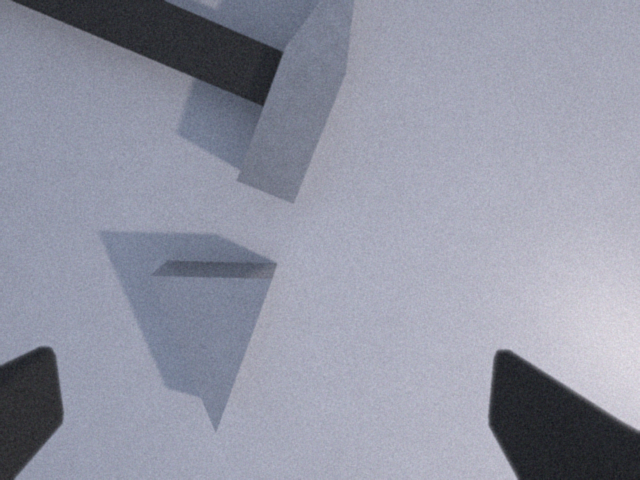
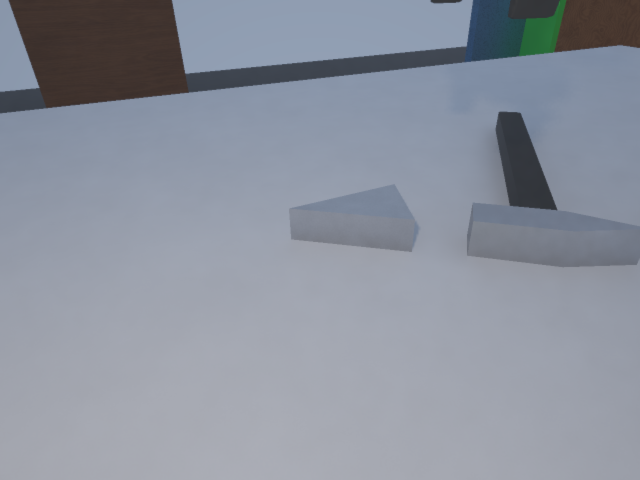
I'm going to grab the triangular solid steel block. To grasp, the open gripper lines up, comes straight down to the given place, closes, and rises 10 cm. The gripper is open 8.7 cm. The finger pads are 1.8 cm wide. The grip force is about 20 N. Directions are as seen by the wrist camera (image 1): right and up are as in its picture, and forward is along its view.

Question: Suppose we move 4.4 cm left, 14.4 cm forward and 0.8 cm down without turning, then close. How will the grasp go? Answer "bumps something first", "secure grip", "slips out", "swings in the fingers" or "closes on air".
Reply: secure grip
